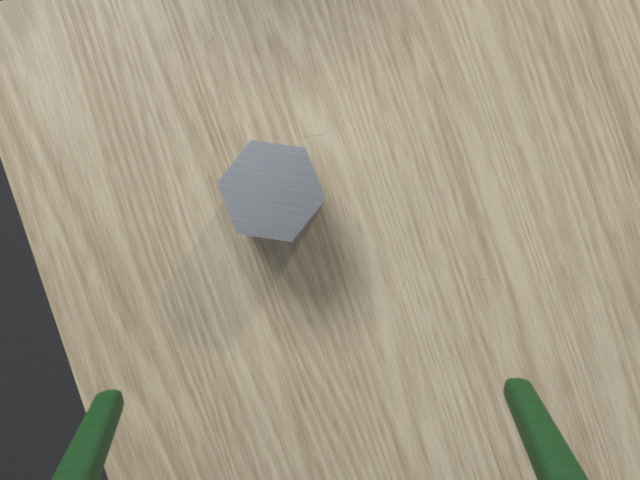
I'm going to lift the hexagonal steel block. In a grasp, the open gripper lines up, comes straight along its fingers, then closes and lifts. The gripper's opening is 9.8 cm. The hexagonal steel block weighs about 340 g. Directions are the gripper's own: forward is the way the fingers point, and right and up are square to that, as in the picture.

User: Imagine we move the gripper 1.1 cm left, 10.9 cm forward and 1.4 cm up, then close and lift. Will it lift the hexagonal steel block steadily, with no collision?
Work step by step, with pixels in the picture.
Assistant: Open fingertips: [157, 174] and [403, 168]
Their height above the table: 2.7 cm
Way in: clear.
The fingers overlap it by 1.5 cm from their tips.
Width at the pads: 3.9 cm
Once gripped, the pads press on it about 10° from head-on.
Weight: about 340 g
Center of mass: [274, 194]
The pads can hold that.
Answer: Yes

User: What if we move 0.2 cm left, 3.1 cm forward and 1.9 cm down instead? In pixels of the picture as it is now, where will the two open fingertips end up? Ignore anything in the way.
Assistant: [151, 370] and [460, 361]

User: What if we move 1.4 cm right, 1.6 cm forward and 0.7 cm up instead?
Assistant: [183, 335] and [540, 325]
